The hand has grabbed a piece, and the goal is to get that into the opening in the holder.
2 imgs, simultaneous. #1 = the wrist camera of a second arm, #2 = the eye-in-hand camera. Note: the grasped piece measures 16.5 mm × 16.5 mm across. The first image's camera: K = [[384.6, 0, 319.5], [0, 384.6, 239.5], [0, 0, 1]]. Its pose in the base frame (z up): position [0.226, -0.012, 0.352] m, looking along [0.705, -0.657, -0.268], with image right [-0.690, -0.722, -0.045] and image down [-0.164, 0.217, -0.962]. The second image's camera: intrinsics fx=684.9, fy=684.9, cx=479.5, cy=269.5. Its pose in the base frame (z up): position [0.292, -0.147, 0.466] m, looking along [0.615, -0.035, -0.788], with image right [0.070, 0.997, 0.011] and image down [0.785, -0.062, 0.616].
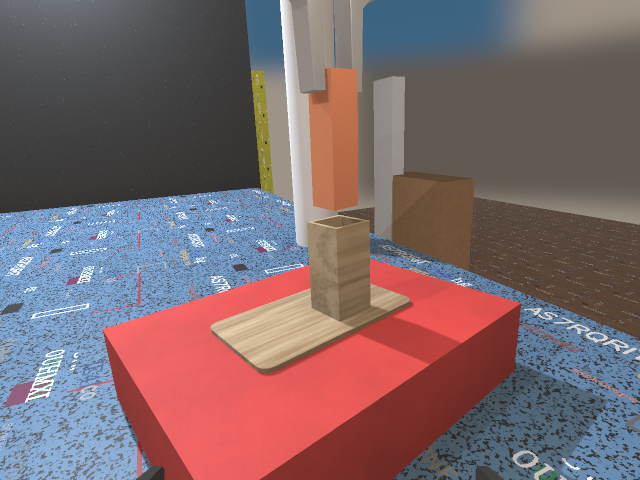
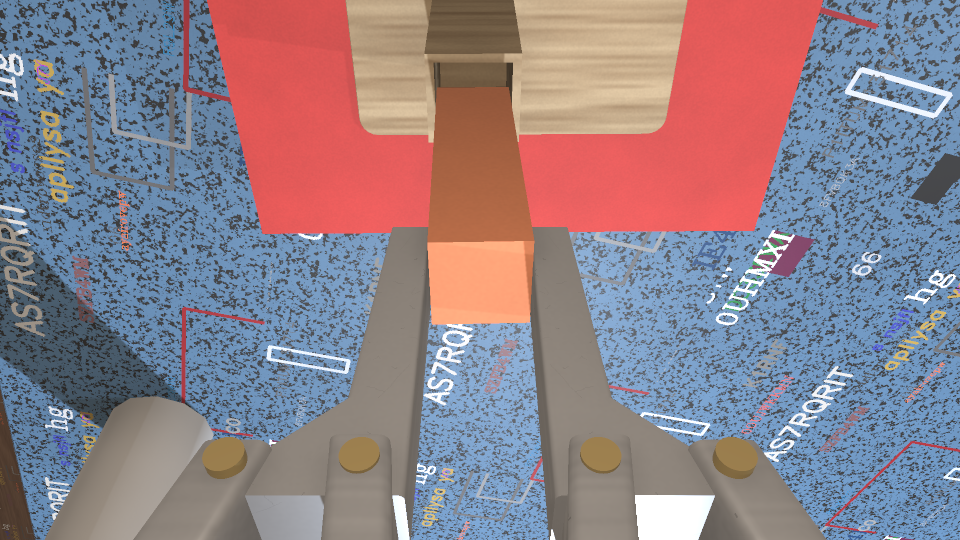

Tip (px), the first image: [335, 205]
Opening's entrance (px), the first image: [337, 221]
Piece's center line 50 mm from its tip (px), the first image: [333, 103]
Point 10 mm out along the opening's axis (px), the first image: [337, 202]
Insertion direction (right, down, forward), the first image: [0.05, 0.96, 0.27]
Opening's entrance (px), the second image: [473, 99]
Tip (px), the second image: [473, 120]
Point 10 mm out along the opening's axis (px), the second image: [473, 117]
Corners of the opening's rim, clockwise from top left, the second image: [433, 62], [513, 62], [510, 134], [436, 135]
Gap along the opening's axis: 8.1 mm
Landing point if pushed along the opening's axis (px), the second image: [472, 106]
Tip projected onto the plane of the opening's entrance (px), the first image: [336, 220]
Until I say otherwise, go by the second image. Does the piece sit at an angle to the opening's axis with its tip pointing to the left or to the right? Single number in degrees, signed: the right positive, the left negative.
-1
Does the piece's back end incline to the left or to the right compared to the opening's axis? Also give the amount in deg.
Right, 1 deg
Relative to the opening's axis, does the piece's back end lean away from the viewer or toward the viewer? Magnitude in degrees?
Toward, 2 deg
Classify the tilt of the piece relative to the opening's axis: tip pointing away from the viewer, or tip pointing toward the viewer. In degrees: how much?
Away, 2 deg
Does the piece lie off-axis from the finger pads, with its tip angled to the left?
Yes
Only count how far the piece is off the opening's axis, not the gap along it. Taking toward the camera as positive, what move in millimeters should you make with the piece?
1.7 mm
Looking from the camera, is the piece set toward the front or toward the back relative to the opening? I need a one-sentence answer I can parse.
It is set toward the back.
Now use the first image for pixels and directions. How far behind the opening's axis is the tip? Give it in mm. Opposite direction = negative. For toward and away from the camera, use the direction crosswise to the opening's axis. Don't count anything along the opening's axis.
+1.4
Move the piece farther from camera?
No
